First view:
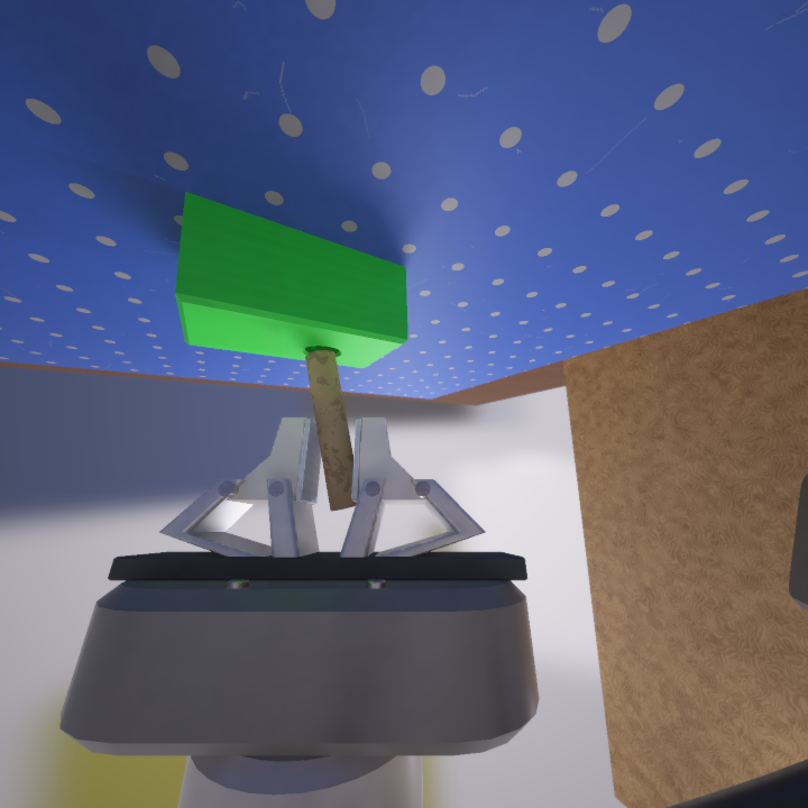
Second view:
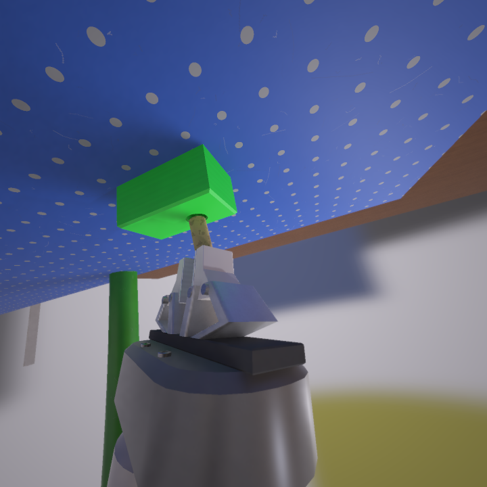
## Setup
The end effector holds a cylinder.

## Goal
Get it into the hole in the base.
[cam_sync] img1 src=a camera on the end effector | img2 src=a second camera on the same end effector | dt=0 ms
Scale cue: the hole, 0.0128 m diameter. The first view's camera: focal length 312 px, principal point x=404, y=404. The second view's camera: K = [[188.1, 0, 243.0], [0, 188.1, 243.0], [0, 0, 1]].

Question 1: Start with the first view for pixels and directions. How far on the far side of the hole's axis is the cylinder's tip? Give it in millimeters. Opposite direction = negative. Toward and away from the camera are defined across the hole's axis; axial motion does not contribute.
+0.7

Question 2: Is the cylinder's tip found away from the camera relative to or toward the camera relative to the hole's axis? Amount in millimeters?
0.7 mm away

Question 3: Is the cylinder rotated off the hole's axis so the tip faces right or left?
Left

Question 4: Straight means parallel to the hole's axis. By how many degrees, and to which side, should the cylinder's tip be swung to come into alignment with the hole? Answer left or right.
10 degrees, right
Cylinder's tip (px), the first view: x=320, y=355
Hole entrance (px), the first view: x=322, y=352
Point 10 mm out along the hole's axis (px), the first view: x=321, y=377
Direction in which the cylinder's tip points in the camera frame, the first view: [-0.21, -0.96, 0.17]
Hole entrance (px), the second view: x=196, y=218
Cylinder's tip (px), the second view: x=197, y=220
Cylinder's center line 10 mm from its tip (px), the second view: x=200, y=233
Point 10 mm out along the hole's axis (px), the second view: x=198, y=232
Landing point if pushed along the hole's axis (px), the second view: x=197, y=219
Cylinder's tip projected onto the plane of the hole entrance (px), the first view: x=320, y=353
